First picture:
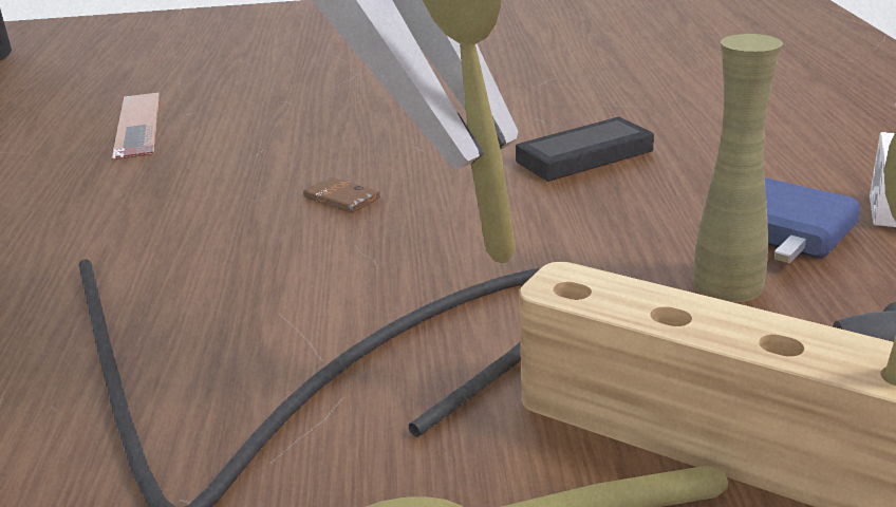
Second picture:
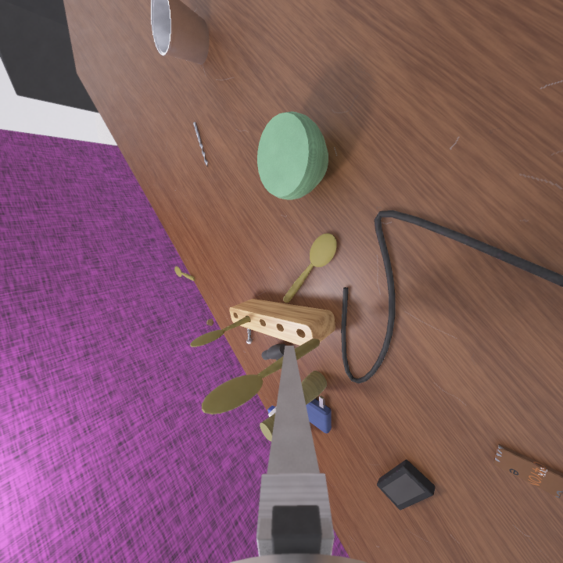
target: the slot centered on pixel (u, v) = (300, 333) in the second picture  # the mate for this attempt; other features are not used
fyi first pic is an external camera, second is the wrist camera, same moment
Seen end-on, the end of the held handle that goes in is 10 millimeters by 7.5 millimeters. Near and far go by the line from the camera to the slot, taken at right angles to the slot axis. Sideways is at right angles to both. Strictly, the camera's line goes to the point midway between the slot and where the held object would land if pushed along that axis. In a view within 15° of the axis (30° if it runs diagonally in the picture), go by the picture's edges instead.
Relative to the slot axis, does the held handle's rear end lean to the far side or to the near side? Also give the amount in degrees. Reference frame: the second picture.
Near side, 6.6°
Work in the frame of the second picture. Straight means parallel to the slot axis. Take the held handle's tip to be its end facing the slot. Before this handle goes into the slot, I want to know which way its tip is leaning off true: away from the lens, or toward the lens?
Away from the lens
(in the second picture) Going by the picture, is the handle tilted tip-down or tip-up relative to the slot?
tip-down
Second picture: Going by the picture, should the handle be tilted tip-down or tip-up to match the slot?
tip-up
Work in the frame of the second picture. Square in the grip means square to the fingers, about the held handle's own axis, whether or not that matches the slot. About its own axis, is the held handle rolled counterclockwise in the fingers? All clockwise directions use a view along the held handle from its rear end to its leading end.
Yes
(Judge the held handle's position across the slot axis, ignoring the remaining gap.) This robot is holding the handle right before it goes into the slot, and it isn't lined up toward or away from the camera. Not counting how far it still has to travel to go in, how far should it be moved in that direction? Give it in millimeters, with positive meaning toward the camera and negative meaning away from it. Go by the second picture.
-19.6 mm
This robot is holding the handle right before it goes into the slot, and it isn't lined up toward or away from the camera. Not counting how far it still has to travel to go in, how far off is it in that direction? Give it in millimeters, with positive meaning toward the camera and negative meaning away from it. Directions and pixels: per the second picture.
+19.6 mm
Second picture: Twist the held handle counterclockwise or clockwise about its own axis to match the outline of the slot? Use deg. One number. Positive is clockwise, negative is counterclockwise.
-0.1
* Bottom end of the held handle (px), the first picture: (501, 258)
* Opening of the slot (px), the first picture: (572, 290)
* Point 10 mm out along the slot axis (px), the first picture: (572, 262)
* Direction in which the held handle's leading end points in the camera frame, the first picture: [0.16, 0.82, 0.55]
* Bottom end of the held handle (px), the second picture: (317, 341)
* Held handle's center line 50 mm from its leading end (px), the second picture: (282, 362)
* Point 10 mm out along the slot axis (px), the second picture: (294, 337)
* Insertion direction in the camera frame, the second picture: [0.69, -0.28, 0.67]
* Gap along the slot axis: 5.0 mm
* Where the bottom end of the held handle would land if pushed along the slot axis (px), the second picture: (320, 338)
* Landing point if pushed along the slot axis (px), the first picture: (502, 271)
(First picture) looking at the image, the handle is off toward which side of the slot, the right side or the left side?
the left side
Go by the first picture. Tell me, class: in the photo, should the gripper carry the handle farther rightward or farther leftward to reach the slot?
It should carry it farther rightward.
